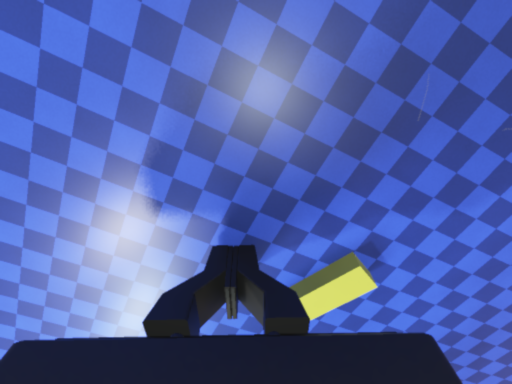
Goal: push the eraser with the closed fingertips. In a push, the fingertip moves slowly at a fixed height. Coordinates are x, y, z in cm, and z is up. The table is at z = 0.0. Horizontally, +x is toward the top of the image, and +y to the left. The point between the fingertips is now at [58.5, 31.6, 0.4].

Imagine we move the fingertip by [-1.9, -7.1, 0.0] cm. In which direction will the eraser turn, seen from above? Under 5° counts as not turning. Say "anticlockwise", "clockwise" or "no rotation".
clockwise
